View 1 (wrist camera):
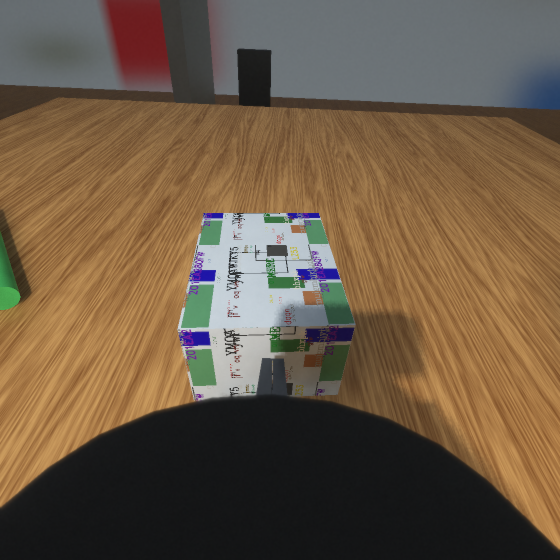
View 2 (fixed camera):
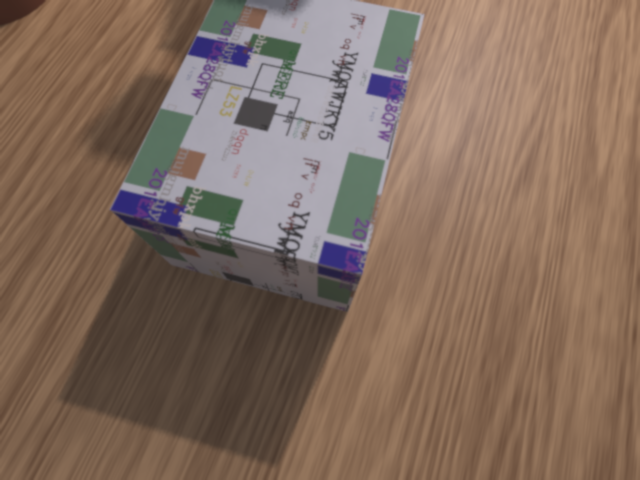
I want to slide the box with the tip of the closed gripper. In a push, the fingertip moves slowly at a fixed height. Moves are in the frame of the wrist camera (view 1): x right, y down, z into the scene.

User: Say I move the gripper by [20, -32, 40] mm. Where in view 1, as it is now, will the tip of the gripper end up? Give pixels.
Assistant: [308, 305]

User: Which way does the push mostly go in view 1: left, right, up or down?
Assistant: up

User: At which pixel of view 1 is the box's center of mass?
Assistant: [264, 295]

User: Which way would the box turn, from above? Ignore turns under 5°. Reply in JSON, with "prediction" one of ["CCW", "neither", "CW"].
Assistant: {"prediction": "CCW"}

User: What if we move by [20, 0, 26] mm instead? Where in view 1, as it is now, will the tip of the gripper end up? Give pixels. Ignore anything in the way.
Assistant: [309, 365]

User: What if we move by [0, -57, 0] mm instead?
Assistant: [272, 258]

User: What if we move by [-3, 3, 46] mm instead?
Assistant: [269, 362]

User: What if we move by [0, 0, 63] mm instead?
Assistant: [274, 350]
